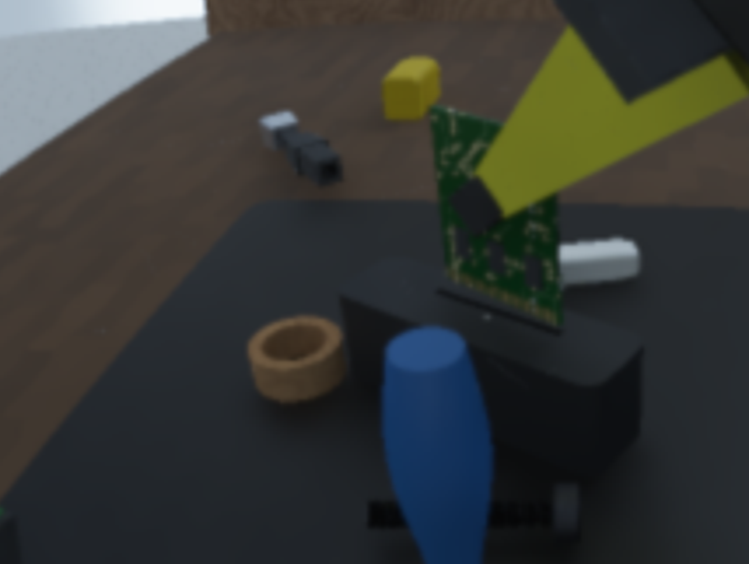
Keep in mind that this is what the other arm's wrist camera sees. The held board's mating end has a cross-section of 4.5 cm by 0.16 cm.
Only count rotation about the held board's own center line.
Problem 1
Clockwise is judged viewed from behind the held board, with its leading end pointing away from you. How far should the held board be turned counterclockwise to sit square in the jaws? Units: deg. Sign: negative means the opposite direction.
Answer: 6.5
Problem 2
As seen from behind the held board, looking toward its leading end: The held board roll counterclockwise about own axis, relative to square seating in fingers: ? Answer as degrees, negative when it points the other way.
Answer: -6.5
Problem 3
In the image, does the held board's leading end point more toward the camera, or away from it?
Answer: away
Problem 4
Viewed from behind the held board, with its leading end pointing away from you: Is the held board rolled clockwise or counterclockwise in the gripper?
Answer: clockwise
